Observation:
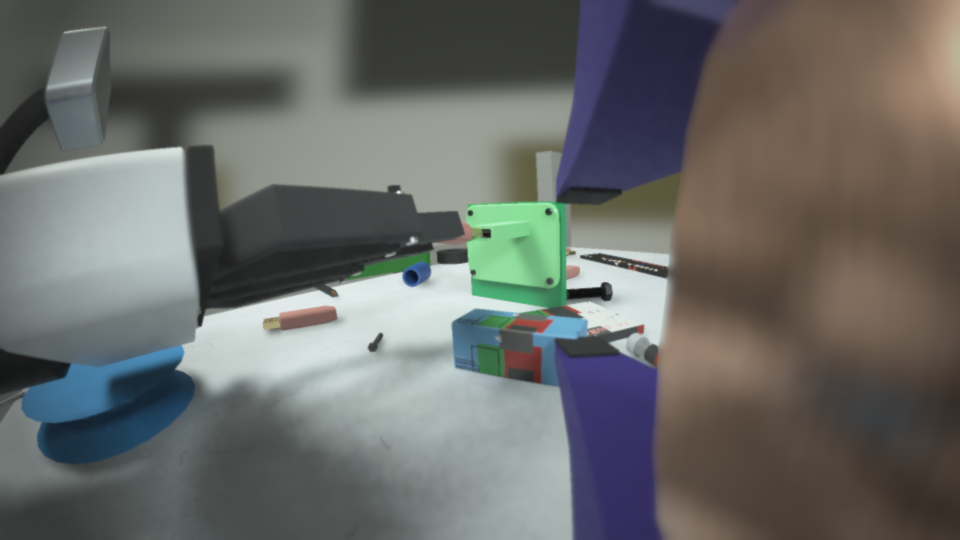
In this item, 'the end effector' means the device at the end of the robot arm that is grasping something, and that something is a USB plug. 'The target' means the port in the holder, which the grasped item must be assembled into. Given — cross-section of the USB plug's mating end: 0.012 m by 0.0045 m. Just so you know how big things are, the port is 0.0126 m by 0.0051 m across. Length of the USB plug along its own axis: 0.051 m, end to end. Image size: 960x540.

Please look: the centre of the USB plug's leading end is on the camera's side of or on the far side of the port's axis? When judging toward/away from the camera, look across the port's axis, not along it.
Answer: Far side
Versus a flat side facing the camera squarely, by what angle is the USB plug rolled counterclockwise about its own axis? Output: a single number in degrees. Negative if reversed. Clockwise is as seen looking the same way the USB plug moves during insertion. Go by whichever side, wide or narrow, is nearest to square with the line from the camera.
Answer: 25.9
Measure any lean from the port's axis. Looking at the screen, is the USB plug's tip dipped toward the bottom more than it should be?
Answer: Yes
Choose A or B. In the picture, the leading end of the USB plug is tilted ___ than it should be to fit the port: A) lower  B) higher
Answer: A
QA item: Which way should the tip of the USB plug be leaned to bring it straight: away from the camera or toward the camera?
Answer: The tip should be leaned 7.0° toward the camera.
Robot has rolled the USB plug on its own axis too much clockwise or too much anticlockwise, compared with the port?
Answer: anticlockwise
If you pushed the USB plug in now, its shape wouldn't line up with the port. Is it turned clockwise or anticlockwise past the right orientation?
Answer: It's turned anticlockwise past it.
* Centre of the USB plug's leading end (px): (474, 235)
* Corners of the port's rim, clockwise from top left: (474, 228), (490, 229), (491, 237), (474, 237)
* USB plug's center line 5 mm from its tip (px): (469, 235)
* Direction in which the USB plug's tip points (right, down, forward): [0.55, 0.00, 0.83]
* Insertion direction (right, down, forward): [0.63, -0.17, 0.75]
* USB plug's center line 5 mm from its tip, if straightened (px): (468, 236)
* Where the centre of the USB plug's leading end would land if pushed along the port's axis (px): (478, 235)
